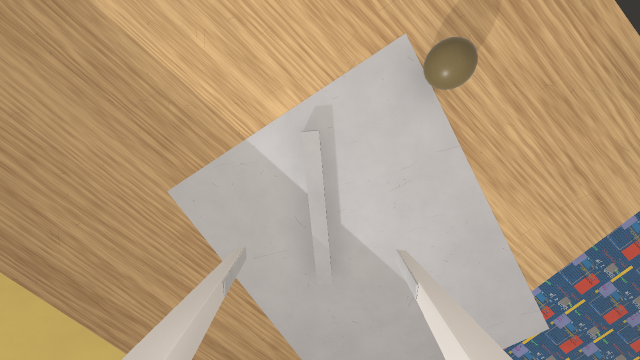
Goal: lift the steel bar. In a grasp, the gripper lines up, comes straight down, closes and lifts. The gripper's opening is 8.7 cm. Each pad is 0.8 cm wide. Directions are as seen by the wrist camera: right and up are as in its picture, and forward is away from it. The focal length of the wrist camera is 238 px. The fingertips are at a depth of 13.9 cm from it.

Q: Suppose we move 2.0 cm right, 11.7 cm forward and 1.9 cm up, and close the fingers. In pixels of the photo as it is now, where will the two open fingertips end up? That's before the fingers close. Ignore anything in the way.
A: (298, 201) and (379, 202)

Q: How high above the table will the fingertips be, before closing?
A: 0.9 cm

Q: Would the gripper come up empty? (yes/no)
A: no

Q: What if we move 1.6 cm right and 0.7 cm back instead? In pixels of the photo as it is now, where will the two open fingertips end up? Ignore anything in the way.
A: (271, 256) and (428, 258)

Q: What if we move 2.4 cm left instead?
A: (204, 252) and (353, 254)

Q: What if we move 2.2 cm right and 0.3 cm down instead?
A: (283, 257) and (433, 259)

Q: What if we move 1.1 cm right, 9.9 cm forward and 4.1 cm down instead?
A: (288, 263) and (375, 264)
